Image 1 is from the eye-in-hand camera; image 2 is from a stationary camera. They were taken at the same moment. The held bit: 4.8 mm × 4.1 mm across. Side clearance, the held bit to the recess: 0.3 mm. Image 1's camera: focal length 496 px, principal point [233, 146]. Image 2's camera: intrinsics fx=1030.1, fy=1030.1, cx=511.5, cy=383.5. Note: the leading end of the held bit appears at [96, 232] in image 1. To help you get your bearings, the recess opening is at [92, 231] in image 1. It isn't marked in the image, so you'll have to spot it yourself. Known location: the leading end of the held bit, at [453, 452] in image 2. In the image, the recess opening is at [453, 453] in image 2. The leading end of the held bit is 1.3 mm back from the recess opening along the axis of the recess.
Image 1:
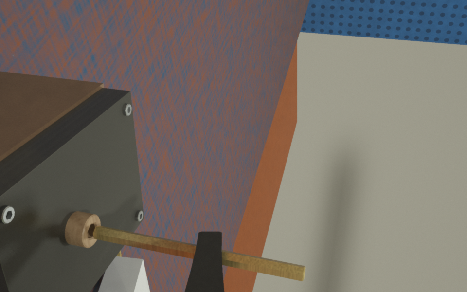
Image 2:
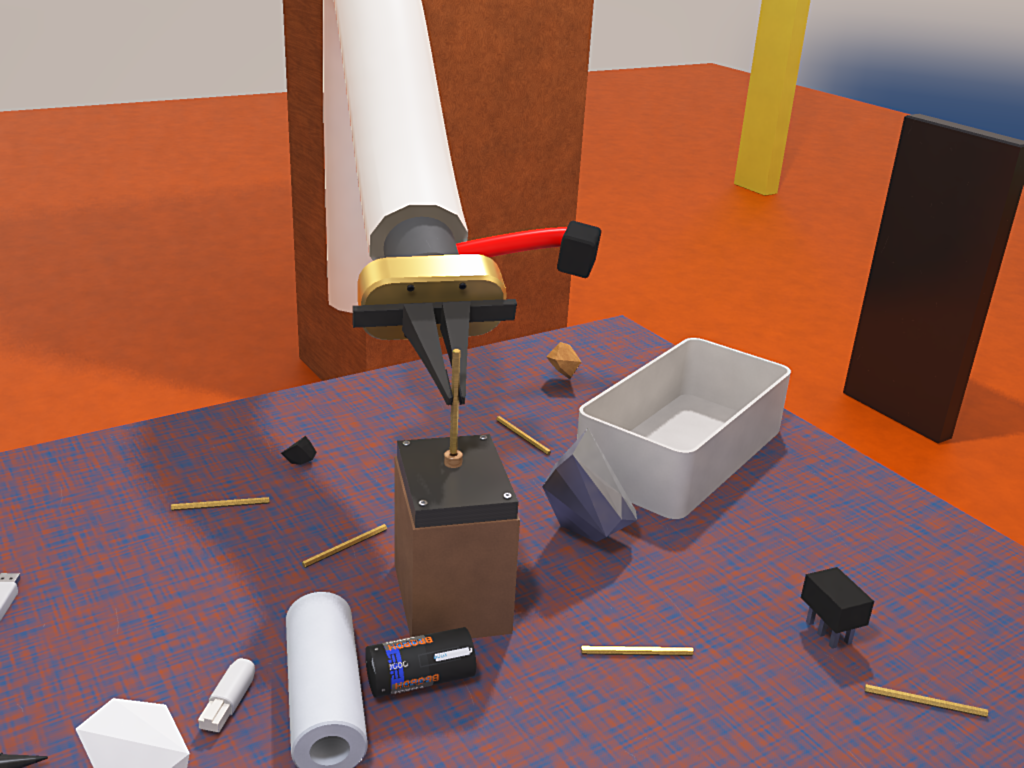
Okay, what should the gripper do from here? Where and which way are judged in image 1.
It's lined up and straight, so slide it straight in.
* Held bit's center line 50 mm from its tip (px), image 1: [240, 260]
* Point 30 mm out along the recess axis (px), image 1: [176, 247]
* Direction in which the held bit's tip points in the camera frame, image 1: [-0.96, -0.14, 0.25]
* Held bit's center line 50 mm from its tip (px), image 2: [455, 380]
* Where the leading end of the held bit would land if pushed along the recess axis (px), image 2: [453, 454]
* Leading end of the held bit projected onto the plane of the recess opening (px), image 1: [92, 231]
